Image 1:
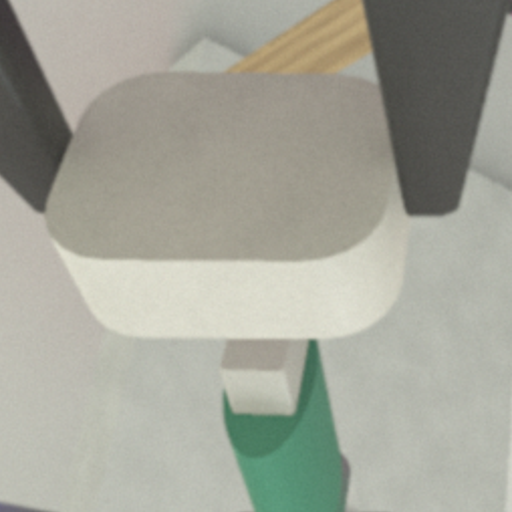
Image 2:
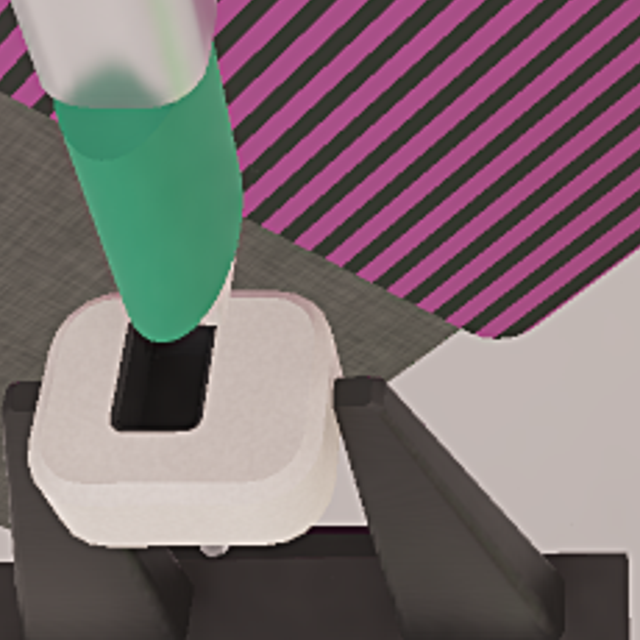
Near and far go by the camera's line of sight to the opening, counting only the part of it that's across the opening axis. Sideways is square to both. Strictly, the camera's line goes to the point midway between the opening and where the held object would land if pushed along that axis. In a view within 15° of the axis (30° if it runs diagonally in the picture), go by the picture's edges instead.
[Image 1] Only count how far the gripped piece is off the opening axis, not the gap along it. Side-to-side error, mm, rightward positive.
-6.6 mm
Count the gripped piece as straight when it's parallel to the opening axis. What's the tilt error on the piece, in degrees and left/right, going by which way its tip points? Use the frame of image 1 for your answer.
2.9° right
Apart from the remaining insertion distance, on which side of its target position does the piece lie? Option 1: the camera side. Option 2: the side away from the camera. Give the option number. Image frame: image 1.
2
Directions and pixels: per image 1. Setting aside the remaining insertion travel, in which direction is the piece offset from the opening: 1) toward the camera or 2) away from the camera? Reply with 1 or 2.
2
